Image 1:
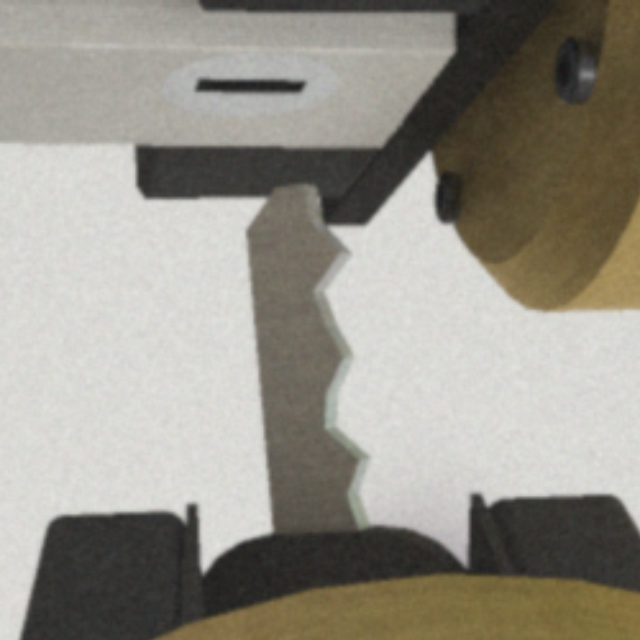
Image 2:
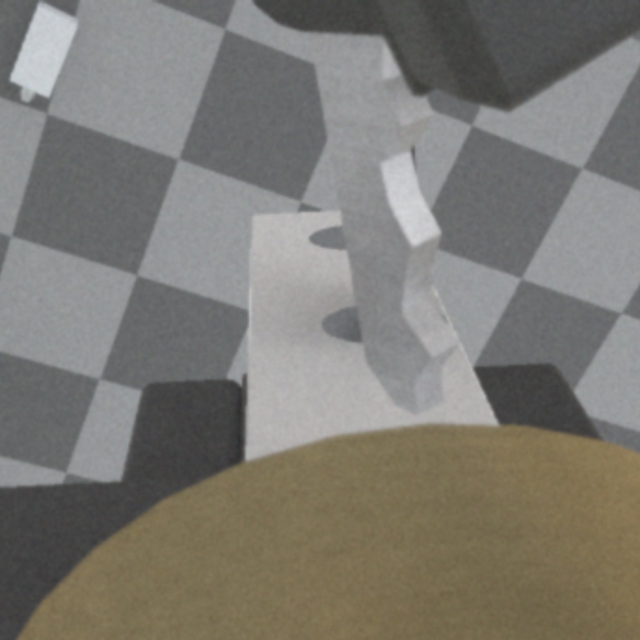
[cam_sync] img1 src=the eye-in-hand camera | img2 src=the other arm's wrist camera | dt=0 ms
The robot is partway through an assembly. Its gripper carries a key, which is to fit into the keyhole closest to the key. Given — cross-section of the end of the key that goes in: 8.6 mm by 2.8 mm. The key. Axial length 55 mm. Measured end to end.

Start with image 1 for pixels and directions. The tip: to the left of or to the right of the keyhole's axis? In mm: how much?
Right, 3.4 mm
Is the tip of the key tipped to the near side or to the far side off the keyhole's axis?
Near side
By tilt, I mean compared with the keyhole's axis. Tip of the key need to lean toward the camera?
No
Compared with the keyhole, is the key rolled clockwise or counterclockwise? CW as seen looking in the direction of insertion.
Counterclockwise
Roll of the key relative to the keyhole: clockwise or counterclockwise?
Counterclockwise
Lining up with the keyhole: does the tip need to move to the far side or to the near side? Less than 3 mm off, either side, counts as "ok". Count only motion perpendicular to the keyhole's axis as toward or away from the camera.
ok
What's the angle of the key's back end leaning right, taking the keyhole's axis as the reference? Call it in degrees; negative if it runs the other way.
3
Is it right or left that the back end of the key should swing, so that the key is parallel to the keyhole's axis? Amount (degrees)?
Left, 3°
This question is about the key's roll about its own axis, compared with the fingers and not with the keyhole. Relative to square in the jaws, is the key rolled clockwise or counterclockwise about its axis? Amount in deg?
Counterclockwise, 25°
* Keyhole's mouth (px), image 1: [250, 85]
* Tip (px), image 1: [295, 187]
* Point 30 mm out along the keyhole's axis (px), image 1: [264, 450]
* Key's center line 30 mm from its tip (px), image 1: [325, 544]
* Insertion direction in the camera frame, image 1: [-0.04, -1.00, 0.00]
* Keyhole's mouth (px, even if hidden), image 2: [429, 470]
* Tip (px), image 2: [419, 403]
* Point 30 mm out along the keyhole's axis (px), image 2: [434, 106]
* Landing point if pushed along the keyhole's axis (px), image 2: [418, 492]
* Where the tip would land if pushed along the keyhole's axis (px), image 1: [292, 92]
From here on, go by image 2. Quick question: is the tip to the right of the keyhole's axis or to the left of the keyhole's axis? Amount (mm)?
Left, 0.9 mm
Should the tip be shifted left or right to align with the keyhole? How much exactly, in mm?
Right, 0.9 mm
